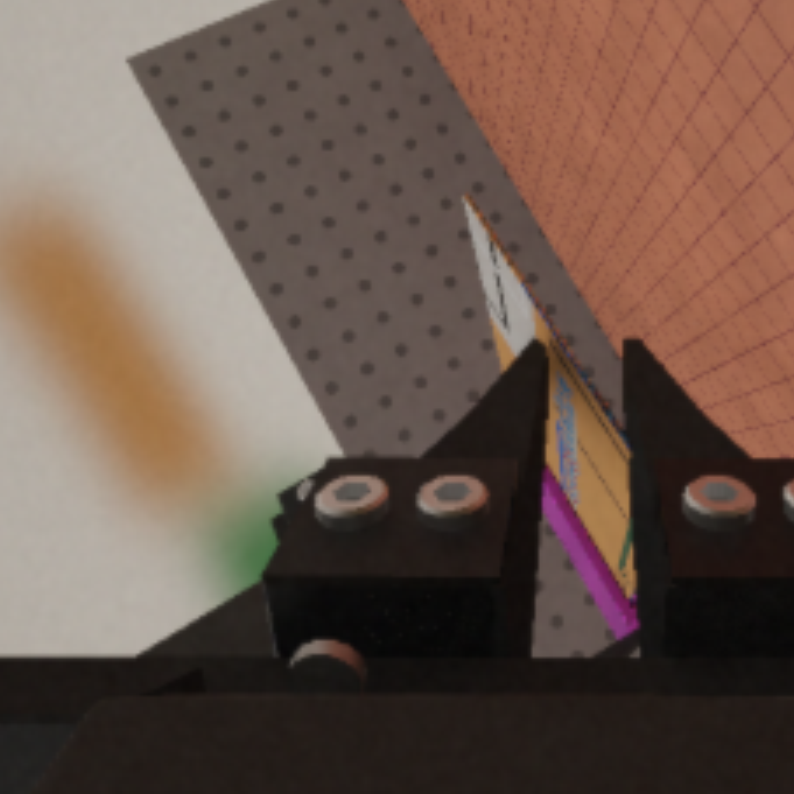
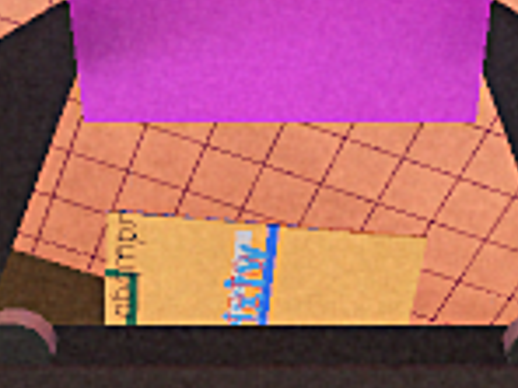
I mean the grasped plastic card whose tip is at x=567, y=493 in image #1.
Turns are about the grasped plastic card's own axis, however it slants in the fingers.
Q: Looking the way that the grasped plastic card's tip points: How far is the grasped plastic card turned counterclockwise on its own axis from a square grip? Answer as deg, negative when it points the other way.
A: 31
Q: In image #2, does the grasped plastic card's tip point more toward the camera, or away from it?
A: toward
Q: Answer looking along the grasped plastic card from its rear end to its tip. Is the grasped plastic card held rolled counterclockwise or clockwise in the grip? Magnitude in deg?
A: counterclockwise, 31°
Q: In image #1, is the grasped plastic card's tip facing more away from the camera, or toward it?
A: away
